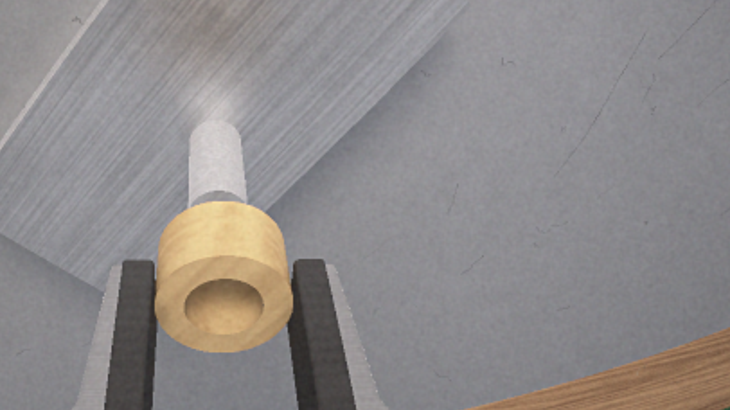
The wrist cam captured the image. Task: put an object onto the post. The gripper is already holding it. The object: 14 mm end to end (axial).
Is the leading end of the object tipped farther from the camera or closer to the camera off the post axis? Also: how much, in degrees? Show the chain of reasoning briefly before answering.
If it were straight, the object would be seen about 40° from end-on
It's seen about 40° from end-on
Its back end leans 40 - 40 = 0°
So: 0 degrees

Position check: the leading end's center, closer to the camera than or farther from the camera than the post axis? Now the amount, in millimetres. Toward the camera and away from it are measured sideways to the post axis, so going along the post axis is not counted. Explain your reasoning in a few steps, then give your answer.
Leading end at (221, 250), post at (218, 215)
Gap along the axis ≈ 15.4 mm
Pushed straight on, it lands at (219, 198)
Its miss has a component of 16.3 px closer to the camera
Scale that way ≈ 4.13 px/mm
Offset = 16.3 / 4.13 = 3.9 mm
So: Closer, 3.9 mm

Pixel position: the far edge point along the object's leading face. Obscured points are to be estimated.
(223, 295)

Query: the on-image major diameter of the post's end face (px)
60 px

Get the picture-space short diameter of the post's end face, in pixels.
48 px

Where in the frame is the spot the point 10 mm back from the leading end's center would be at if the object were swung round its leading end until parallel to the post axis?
(223, 290)
